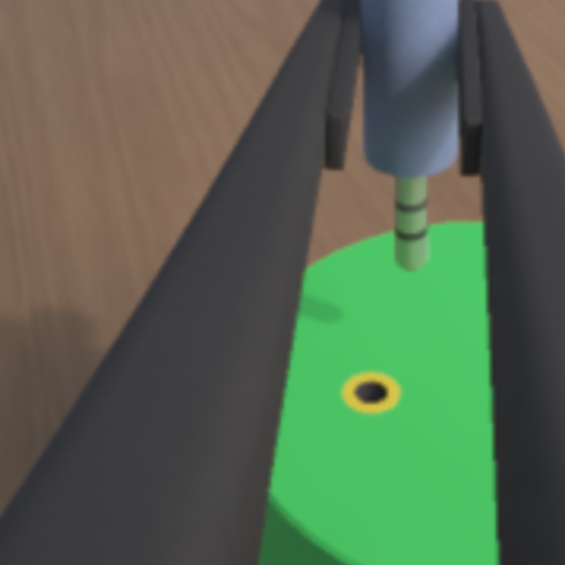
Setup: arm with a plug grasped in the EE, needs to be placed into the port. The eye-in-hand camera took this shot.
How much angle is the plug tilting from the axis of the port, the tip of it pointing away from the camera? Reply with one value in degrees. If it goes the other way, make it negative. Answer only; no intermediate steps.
+1
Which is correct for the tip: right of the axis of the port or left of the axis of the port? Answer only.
Right
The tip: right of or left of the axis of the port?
Right
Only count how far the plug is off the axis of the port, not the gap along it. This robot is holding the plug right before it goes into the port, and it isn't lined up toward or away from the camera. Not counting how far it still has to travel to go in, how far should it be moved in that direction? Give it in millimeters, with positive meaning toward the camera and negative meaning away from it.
+8.0 mm
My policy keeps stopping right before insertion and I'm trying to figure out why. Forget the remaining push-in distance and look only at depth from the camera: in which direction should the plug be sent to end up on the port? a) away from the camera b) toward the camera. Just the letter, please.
b
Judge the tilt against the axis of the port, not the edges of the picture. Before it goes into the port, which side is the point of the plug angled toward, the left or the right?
It's angled toward the right.
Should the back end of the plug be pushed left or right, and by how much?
Right, 3°
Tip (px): [411, 264]
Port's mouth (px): [371, 392]
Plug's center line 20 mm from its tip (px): [410, 102]
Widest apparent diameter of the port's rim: 35 px
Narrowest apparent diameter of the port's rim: 24 px
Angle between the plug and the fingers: 89 degrees
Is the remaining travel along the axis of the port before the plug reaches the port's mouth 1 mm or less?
No
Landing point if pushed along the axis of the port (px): [406, 344]
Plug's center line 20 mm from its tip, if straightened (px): [421, 100]
